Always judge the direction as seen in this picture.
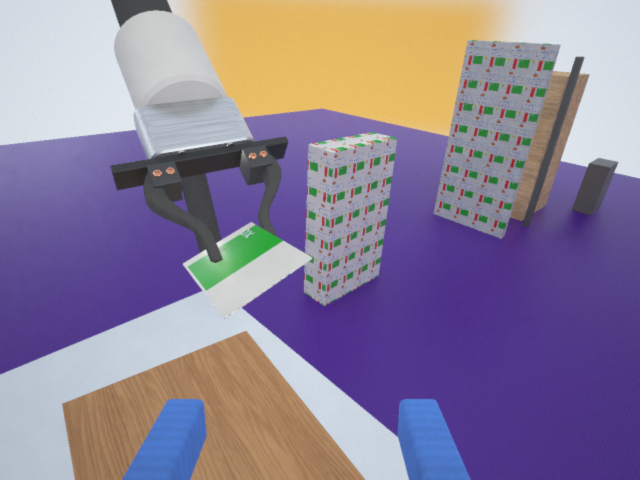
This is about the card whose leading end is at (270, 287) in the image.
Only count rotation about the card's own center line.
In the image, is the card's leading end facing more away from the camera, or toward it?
Toward
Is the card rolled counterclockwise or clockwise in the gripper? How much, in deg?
17° counterclockwise
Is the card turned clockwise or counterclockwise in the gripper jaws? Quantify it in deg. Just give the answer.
17° counterclockwise
